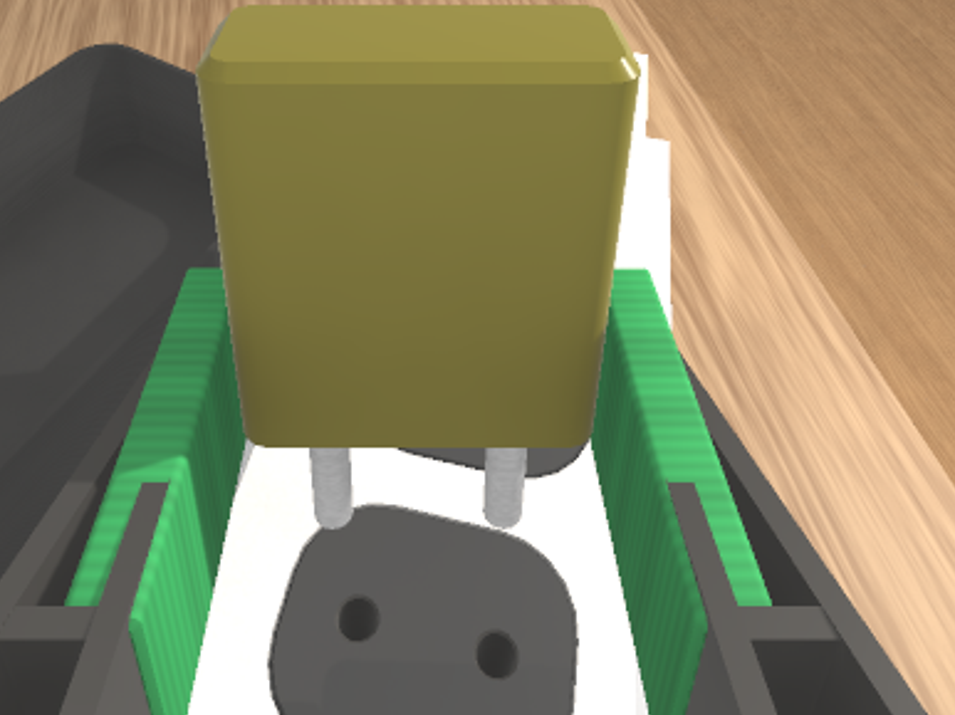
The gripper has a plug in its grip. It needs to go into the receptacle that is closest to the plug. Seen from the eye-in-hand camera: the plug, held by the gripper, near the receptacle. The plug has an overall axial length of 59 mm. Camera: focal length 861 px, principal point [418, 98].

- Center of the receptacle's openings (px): [425, 636]
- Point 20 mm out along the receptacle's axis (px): [434, 573]
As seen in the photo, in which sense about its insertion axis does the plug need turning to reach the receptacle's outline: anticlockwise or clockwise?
clockwise
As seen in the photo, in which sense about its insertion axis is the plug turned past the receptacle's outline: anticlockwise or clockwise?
anticlockwise
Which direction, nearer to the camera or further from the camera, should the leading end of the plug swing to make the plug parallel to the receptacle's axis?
Further
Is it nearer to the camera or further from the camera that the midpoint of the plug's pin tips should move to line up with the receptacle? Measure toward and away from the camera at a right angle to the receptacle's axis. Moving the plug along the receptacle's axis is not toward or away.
Nearer
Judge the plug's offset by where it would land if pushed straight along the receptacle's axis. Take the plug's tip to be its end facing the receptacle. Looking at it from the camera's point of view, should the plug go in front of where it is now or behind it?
front
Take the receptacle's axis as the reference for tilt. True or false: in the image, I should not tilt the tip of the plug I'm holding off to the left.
False
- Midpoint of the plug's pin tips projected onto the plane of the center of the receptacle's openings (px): [408, 619]
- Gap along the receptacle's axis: 30.8 mm
